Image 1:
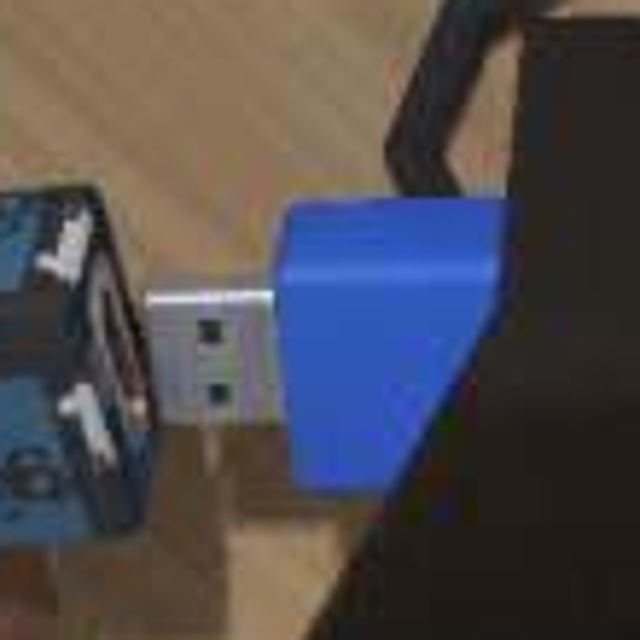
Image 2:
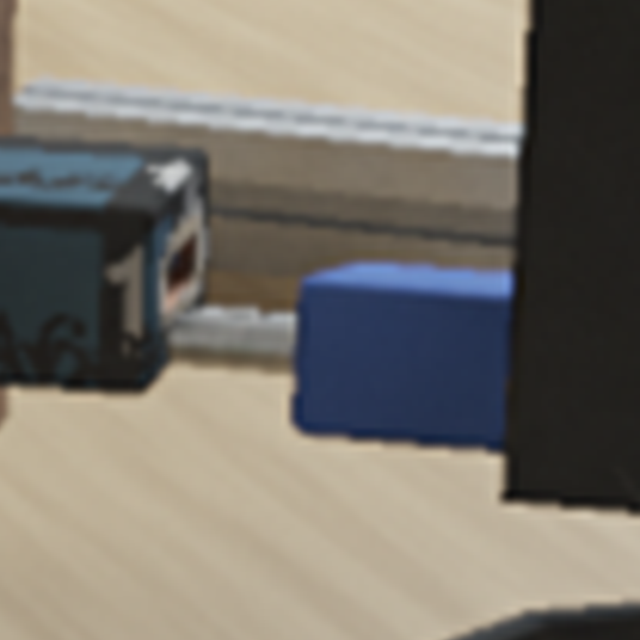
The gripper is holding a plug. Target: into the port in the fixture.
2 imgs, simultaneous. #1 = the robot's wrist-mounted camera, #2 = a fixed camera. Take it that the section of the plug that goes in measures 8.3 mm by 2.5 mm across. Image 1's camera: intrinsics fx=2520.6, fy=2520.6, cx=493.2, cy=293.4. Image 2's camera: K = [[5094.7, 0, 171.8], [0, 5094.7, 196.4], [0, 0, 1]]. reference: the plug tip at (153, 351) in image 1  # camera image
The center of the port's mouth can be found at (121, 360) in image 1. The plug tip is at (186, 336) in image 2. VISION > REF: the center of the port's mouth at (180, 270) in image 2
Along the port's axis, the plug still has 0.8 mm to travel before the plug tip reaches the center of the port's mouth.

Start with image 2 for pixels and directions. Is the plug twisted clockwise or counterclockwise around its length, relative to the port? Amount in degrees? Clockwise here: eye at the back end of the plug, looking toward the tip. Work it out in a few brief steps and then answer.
Across its tip, its midline runs from (184, 361) to (188, 311)
Matched to the port, that would run from (186, 360) to (186, 312)
So it's rolled about 9° clockwise
Final answer: Clockwise, 9°

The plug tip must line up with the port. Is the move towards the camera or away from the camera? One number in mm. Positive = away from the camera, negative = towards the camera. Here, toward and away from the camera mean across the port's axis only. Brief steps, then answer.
Image 2: tip at (186, 336), port at (180, 270)
Image 1: tip at (153, 351), port at (121, 360)
Let g be the gap along the axis, d the offset away from image 2's camera, and s the offset downward in image 2
s ≈ 3.3 mm
In image 2 it looks 0.5 mm out along the axis: 0.98 g + 0.18 d = 0.5
In image 1 it looks -0.3 mm across the axis (down is positive): -0.9 d - 0.44 s = -0.3
Solving: g = 0.7 mm, d = -1.3 mm
Final answer: 1.3

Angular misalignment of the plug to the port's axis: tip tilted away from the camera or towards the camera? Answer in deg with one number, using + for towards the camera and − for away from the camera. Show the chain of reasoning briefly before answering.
If it were straight, the plug would be seen about 80° from end-on
It's seen about 75° from end-on
Its back end leans 80 - 75 = 5° towards the camera, so its tip points away from the camera
Final answer: -5

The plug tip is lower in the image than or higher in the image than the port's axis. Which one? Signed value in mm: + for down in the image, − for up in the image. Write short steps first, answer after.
Tip at (186, 336), port at (180, 270)
Gap along the axis ≈ 0.8 mm
Pushed straight in, it lands at (171, 335)
Its miss has a component of 65.3 px down in the image
Scale that way ≈ 20.08 px/mm
Offset = 65.3 / 20.08 = 3.3 mm
Final answer: 3.3

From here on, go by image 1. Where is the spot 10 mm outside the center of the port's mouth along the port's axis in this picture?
(321, 343)

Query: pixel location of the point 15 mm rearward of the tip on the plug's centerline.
(450, 344)

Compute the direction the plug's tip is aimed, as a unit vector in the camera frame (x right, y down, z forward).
[-1.00, 0.03, 0.06]

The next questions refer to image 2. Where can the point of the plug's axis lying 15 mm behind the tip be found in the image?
(482, 361)

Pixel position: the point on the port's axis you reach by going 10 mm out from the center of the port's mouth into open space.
(378, 284)

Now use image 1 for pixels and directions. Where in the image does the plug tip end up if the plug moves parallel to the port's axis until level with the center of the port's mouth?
(138, 353)

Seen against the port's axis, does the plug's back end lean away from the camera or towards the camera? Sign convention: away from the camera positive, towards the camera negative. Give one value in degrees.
2

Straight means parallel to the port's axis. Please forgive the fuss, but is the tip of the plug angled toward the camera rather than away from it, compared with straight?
Yes

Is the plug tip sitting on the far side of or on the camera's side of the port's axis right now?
Far side

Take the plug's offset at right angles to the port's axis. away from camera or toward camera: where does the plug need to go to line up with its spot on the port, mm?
toward camera, 3.5 mm
